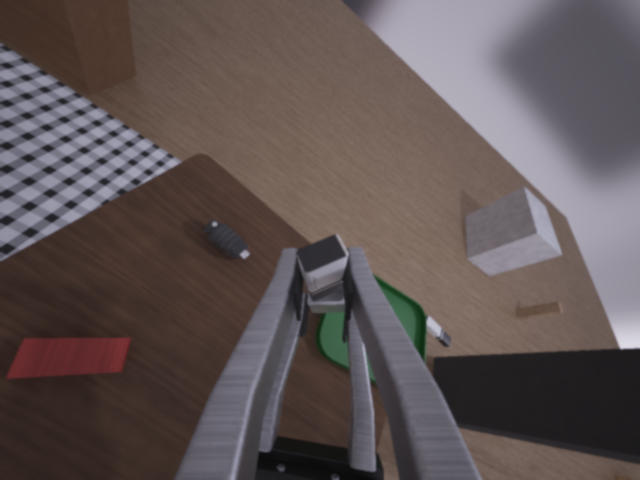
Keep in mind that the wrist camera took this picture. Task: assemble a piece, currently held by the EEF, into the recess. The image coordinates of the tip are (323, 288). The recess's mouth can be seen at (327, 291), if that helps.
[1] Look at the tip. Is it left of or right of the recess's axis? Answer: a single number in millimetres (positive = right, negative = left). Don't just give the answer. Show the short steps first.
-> Tip at (323, 288), recess at (327, 291)
Gap along the axis ≈ 12.2 mm
Pushed straight in, it lands at (323, 292)
Its miss has a component of 3.3 px left
Scale that way ≈ 1.37 px/mm
Offset = 3.3 / 1.37 = 2.4 mm
Answer: -2.4
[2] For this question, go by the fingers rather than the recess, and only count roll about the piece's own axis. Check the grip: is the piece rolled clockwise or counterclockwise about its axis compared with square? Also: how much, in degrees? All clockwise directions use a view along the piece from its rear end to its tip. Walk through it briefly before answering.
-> Across its tip, its midline runs from (309, 294) to (336, 282)
Square in the fingers, that would run from (308, 288) to (337, 287)
So it's rolled about 23° counterclockwise
Answer: Counterclockwise, 23 degrees
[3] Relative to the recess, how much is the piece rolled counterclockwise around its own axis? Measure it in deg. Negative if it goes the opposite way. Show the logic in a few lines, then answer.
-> Across its tip, its midline runs from (309, 294) to (336, 282)
Matched to the recess, that would run from (308, 288) to (337, 287)
So it's rolled about 23° counterclockwise
Answer: 23
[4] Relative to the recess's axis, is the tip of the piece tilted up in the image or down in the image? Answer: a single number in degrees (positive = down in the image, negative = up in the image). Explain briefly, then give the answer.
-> Tip at (323, 288)
50 mm back along its center line: (322, 263)
If it were straight, that would be at (318, 263)
The difference has a component of 0.1 px up in the image
At about 1.91 px/mm, that's 0.1 / 1.91 = 0.1 mm
Its rear end leans asin(0.1 / 50) = 0° that way
Answer: 0
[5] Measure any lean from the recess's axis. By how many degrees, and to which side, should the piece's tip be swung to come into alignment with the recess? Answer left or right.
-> 2 degrees, right
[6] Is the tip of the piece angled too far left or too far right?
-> Too far left
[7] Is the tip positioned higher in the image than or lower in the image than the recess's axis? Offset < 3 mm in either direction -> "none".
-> none
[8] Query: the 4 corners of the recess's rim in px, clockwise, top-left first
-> (310, 281), (342, 280), (344, 301), (310, 301)
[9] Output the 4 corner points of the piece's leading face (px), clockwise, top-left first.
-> (306, 286), (332, 275), (339, 289), (312, 301)
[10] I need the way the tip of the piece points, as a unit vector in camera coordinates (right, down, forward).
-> [0.02, 0.42, 0.91]
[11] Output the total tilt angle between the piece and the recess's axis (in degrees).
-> 2 degrees
